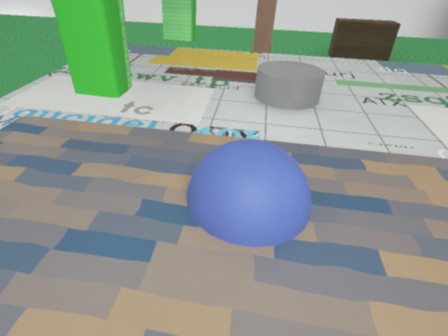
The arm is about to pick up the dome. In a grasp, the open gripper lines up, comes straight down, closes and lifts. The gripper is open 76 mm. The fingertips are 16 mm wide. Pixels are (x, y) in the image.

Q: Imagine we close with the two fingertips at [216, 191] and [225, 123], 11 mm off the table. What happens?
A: A finger hits the dome on the way in.
